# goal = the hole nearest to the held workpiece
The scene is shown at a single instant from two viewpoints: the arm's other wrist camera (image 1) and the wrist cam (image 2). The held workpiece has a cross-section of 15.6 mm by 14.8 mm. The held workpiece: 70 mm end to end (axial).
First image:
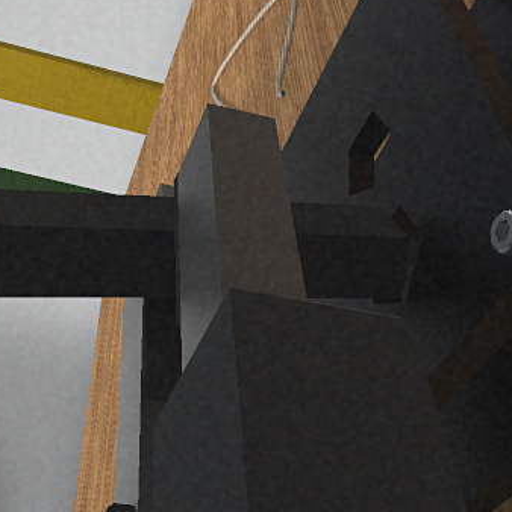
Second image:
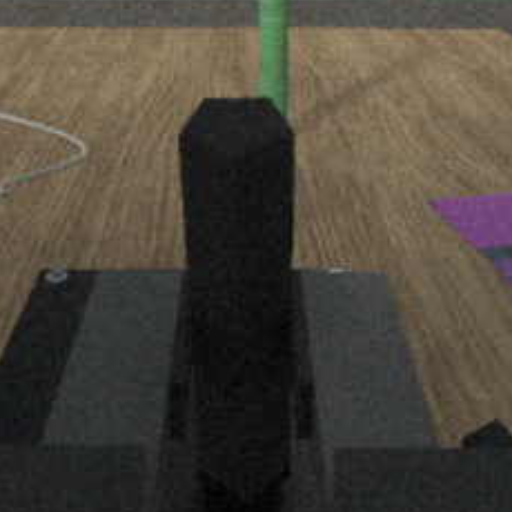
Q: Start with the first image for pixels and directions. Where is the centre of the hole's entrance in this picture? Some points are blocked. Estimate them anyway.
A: [393, 258]
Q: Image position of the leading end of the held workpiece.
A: [383, 256]
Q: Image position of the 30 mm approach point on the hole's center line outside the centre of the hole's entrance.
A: [218, 217]
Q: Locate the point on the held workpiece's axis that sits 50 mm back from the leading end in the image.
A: [80, 249]
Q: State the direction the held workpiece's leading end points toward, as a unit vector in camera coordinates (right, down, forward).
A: [0.95, 0.06, 0.30]
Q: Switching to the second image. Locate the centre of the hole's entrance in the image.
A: [243, 463]
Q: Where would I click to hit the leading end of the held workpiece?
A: [244, 455]
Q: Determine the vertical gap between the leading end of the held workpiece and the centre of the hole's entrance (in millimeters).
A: 2.0 mm
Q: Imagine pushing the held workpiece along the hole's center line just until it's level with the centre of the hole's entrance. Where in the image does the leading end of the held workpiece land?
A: [244, 464]
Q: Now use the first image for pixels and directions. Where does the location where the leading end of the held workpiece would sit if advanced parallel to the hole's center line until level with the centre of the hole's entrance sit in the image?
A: [394, 258]
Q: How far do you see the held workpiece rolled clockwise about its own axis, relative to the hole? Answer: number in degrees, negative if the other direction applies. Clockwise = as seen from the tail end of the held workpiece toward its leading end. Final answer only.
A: 1
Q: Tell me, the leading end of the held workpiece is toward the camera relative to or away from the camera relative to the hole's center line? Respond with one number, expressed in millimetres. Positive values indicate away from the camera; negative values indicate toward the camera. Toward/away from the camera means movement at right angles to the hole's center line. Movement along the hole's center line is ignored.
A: -0.3
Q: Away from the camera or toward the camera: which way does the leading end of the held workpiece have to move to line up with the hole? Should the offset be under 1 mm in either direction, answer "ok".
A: ok
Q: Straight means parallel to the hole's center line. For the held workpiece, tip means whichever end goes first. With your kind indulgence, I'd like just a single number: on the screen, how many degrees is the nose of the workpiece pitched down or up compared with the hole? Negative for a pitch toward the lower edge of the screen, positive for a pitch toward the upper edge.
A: +10°
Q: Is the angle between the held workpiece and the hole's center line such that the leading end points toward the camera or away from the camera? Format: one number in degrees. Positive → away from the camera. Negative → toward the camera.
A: 9
